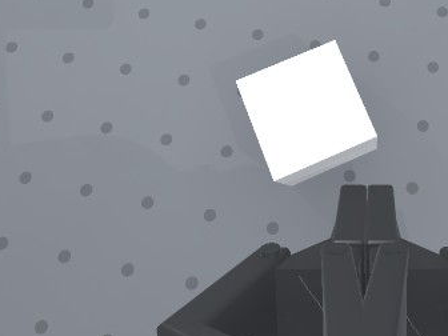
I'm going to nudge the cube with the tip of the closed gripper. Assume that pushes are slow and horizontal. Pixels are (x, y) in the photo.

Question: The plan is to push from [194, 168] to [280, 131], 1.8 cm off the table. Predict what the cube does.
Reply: It slides along with almost no turn.
